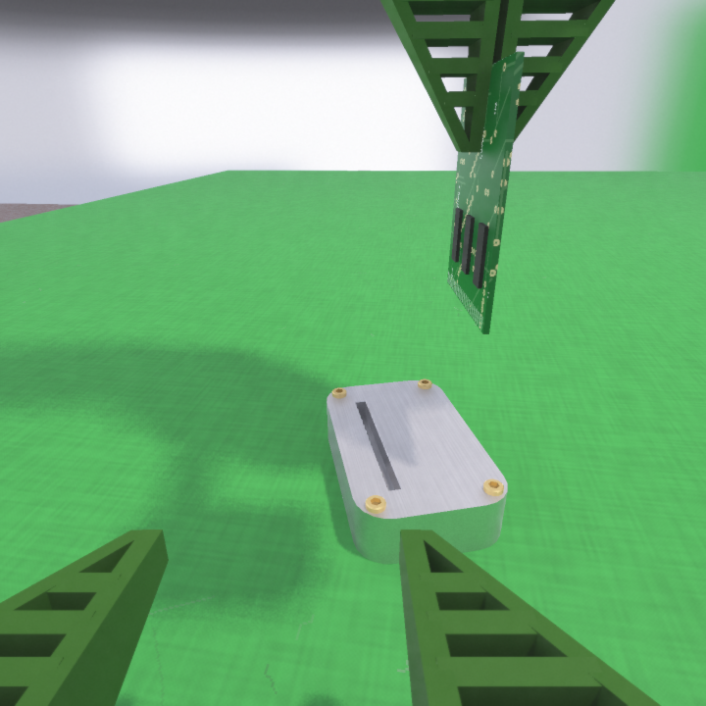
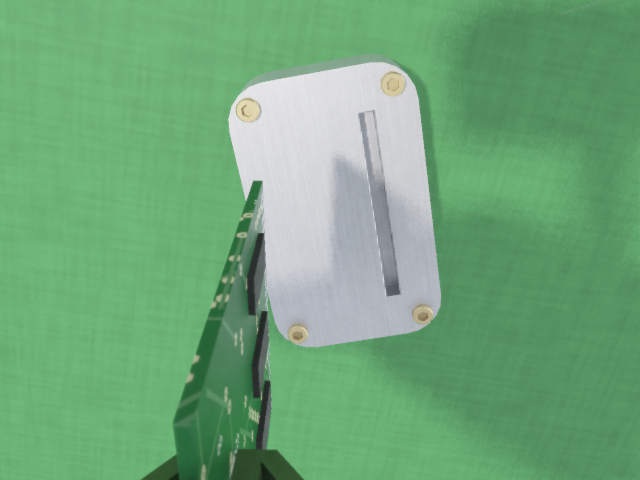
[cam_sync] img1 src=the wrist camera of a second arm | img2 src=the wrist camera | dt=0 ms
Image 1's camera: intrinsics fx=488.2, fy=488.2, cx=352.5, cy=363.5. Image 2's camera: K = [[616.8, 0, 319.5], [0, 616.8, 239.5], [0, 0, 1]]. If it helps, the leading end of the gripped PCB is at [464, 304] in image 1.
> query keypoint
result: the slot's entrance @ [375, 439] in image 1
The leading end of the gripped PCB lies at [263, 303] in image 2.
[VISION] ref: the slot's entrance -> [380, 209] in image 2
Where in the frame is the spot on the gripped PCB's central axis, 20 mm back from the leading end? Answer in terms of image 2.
[251, 370]
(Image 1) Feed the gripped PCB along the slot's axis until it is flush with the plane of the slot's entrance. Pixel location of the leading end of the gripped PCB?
[452, 436]
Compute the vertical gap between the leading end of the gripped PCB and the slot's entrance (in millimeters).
45.5
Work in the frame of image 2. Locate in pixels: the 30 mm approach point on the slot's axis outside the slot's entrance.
[394, 261]
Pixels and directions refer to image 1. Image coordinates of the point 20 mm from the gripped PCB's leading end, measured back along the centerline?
[472, 233]
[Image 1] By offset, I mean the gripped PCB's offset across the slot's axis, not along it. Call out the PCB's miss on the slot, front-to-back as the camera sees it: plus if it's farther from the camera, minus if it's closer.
+5.0 mm
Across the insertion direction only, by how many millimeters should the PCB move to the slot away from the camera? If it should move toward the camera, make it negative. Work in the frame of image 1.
-5.0 mm
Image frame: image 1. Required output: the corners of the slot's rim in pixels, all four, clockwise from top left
[355, 402], [365, 400], [401, 488], [388, 490]
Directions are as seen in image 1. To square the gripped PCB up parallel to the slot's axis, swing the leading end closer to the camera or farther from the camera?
Farther
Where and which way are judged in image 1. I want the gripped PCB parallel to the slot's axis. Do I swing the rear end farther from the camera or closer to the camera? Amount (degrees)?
2 degrees closer
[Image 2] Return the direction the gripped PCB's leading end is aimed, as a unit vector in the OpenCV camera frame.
[0.01, -0.42, 0.91]
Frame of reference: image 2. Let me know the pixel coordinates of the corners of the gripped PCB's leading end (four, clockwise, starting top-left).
[253, 182], [262, 182], [272, 404], [263, 404]
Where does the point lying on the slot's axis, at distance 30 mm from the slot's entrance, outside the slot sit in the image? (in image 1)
[376, 356]
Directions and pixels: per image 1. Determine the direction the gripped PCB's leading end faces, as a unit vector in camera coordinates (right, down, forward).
[0.00, 0.91, 0.42]
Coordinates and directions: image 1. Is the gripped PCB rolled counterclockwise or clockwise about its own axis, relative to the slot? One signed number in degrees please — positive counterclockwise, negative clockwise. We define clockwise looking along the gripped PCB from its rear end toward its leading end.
-10
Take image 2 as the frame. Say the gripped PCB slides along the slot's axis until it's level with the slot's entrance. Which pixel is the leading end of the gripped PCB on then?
[278, 214]
